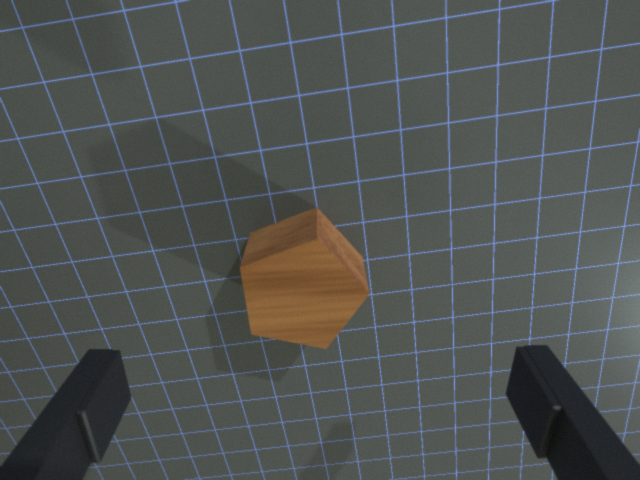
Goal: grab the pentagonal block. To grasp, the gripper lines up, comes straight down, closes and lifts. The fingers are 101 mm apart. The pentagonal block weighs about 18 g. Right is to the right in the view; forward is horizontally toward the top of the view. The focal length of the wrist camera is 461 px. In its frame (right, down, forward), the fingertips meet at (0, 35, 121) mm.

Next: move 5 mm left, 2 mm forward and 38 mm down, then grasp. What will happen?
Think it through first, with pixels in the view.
Open fingertips: (153, 290) and (454, 288)
Their height above the table: 21 mm
Way in: clear.
The fingers overlap it by 4 mm from their tips.
Width at the pads: 40 mm
Once gripped, the pads press on it head-on.
Weight: about 18 g
Center of mass: (301, 278), 1 mm horizontally from the middle of where it's gripped
The pads can hold that.
Answer: It's held firmly, and lifts cleanly.
